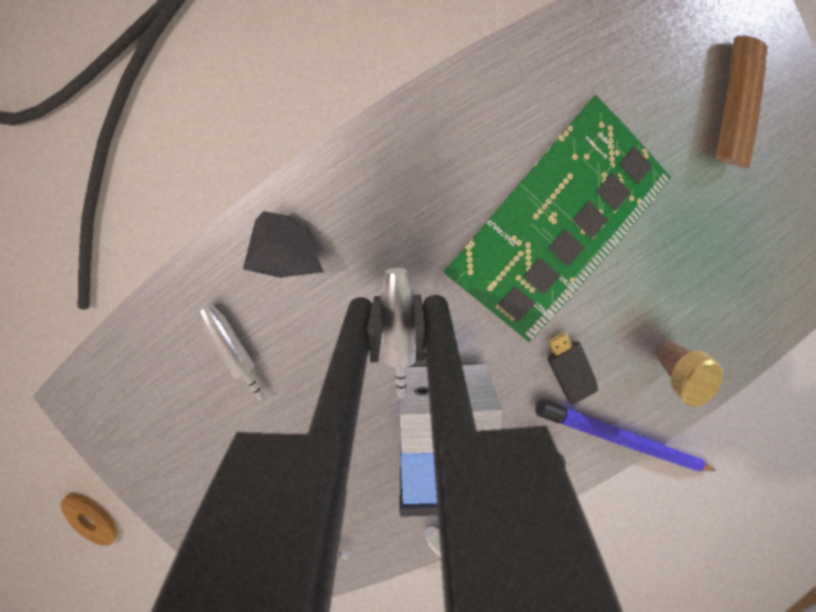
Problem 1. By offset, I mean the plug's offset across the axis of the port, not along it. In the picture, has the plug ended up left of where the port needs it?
Yes

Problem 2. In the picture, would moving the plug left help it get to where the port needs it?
No

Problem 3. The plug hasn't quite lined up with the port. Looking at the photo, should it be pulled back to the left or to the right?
It should be pulled back to the right.

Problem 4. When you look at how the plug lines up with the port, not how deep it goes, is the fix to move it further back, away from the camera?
Yes

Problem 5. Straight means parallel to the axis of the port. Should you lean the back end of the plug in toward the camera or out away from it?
away

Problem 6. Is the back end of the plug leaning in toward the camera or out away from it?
toward

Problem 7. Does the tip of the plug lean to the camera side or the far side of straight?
It leans to the far side, by 2°.
